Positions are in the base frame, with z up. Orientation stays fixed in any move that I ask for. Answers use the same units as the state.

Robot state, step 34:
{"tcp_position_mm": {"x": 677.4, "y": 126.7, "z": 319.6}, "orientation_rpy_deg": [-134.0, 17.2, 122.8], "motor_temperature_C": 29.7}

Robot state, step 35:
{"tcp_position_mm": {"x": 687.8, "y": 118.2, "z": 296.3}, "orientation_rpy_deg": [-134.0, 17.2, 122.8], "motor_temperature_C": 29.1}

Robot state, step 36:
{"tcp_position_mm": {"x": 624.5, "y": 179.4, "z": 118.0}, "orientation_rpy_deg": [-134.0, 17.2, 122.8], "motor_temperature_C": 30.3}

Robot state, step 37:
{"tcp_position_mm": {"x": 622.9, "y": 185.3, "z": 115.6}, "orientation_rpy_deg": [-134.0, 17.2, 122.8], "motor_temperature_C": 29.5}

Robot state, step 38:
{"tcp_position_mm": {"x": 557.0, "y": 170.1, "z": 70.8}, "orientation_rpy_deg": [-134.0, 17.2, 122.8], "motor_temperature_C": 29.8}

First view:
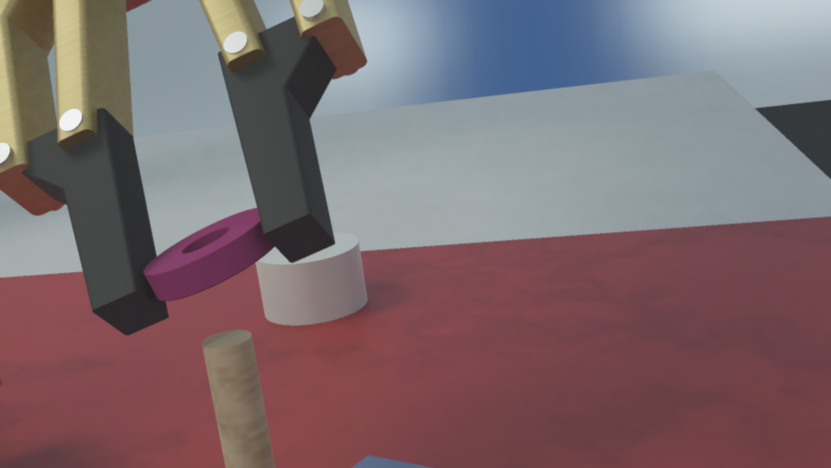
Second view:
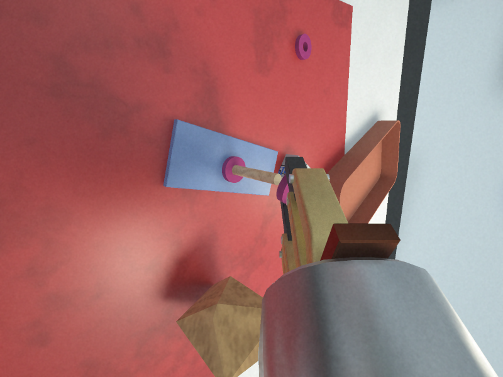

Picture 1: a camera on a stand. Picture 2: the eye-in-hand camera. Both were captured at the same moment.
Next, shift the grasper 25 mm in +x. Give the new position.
{"x": 582.0, "y": 170.1, "z": 70.8}
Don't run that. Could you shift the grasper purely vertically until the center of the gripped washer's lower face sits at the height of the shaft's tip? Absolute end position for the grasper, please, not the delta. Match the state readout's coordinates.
{"x": 557.0, "y": 170.1, "z": 59.1}
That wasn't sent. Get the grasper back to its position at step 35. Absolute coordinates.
{"x": 687.8, "y": 118.2, "z": 296.3}
